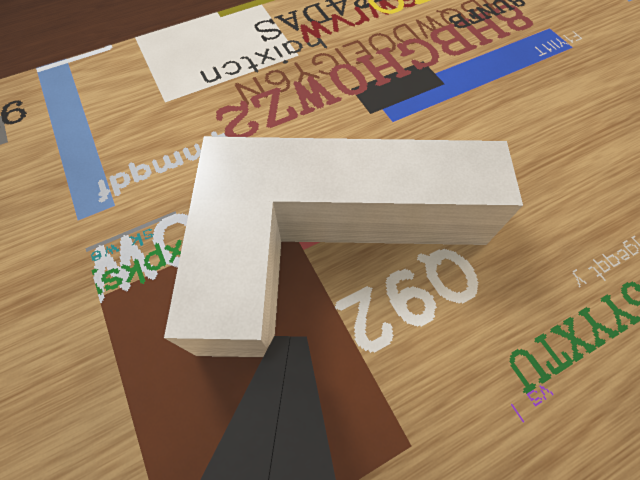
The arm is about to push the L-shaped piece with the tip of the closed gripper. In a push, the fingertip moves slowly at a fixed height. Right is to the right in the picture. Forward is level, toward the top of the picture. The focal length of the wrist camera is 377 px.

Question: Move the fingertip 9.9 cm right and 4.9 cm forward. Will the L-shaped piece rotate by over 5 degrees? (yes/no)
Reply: no

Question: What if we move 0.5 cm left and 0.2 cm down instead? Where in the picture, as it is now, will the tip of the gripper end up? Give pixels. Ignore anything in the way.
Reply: (276, 349)

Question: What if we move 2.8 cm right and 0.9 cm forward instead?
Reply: (372, 320)
